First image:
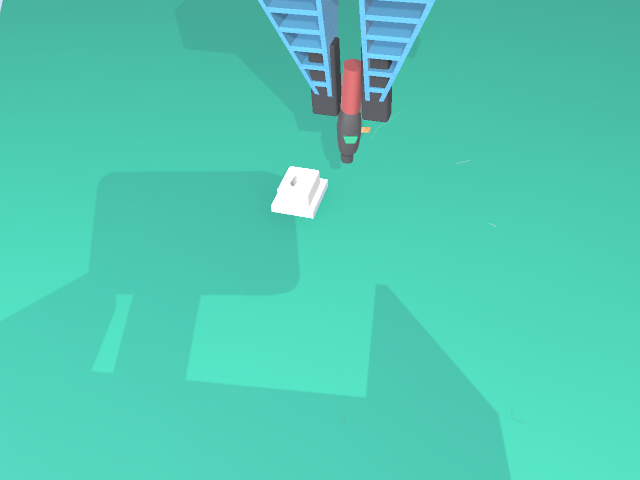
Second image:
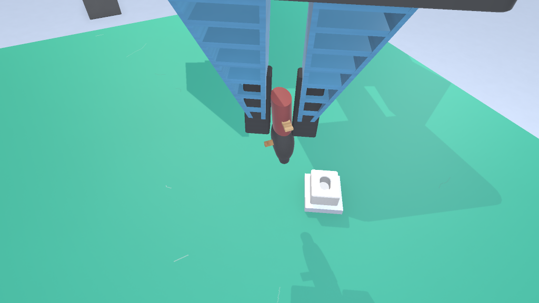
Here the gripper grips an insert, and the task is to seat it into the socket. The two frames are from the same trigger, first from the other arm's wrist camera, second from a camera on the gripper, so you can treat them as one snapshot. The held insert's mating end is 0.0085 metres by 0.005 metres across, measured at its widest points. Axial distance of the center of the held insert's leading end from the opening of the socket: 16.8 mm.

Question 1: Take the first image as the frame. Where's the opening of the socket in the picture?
[298, 180]

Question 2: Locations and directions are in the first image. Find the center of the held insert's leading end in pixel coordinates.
[346, 158]

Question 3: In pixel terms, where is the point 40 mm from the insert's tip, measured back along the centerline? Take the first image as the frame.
[353, 68]

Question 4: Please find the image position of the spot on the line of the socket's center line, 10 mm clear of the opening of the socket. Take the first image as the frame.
[296, 162]

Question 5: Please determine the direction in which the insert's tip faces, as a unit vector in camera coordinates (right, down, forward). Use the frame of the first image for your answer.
[-0.04, 0.77, 0.64]

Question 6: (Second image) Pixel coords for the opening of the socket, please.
[325, 183]

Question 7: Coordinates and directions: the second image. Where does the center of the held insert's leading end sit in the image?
[283, 157]

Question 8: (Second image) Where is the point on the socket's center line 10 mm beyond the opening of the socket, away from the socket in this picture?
[328, 171]

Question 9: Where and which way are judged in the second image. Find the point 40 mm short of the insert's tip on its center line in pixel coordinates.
[281, 99]

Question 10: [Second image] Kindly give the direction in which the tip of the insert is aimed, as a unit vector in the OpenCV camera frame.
[0.06, 0.59, 0.81]

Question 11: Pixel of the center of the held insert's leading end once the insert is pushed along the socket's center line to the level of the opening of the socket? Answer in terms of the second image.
[281, 178]

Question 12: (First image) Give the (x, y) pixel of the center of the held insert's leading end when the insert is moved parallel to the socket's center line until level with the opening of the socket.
[348, 188]

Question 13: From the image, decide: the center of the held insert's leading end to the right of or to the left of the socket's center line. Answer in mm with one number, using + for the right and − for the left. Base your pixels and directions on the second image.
-23.2

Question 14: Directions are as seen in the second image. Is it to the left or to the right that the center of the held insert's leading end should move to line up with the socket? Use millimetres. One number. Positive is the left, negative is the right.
-23.2

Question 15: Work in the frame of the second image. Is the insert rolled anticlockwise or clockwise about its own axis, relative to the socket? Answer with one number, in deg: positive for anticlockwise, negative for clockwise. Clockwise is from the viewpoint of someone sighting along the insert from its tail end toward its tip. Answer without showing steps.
+20.8

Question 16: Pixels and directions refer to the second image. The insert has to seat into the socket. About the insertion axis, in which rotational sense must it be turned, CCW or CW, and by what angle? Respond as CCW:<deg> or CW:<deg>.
CW:20.8

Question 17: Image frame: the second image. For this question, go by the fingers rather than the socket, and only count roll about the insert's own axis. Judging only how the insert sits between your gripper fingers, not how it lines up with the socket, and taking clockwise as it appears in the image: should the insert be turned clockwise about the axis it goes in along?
Yes

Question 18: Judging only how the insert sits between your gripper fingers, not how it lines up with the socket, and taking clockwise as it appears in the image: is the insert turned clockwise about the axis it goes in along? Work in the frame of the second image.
No

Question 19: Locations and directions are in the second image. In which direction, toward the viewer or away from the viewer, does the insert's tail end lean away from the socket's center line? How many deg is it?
toward, 7.5°

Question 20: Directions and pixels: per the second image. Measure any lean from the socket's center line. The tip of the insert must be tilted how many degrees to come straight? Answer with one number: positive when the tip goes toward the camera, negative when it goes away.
+7.5°

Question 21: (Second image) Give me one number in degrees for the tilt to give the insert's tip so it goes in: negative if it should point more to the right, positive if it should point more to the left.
+3.2°

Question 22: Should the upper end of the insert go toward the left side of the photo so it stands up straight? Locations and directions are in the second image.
No

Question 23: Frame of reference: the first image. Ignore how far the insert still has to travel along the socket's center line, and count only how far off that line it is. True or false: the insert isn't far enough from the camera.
True

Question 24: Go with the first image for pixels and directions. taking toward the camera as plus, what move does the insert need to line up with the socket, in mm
-8.8 mm
